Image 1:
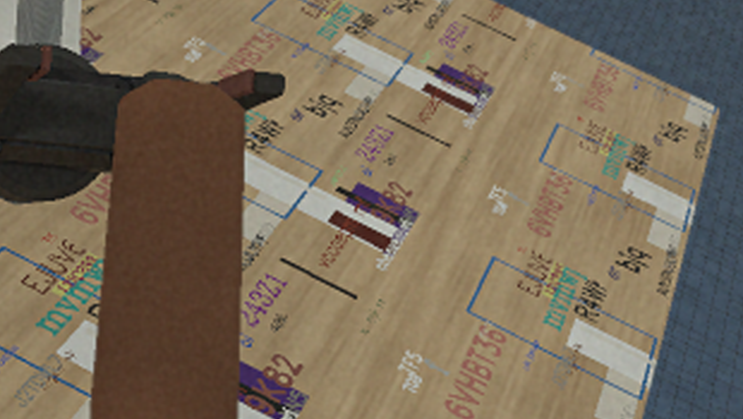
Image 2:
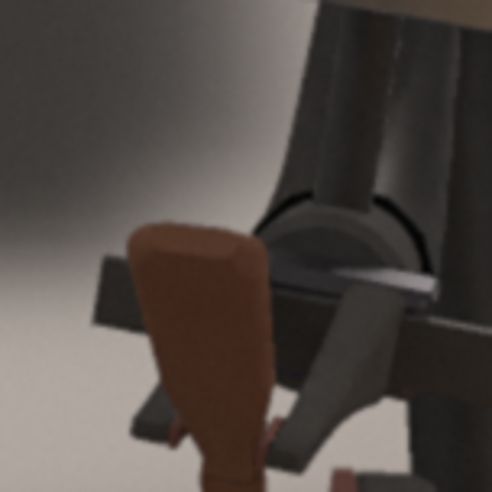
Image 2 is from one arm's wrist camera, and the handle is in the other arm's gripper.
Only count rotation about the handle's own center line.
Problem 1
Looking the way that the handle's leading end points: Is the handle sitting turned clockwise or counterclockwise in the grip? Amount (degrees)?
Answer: clockwise, 5 degrees
